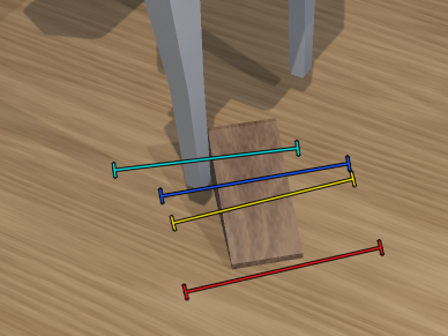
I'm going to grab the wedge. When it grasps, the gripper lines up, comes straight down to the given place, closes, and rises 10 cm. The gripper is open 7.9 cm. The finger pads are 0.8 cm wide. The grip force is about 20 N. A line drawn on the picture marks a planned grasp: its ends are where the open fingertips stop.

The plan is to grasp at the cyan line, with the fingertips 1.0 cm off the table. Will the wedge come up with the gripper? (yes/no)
no
